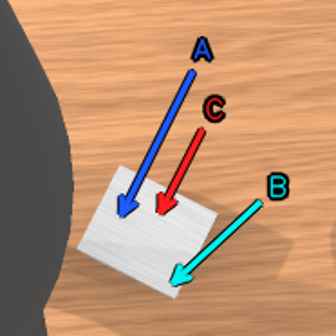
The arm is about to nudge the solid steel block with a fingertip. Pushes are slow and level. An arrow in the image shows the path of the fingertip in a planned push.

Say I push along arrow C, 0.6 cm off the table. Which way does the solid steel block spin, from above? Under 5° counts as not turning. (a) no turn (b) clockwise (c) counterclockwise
a
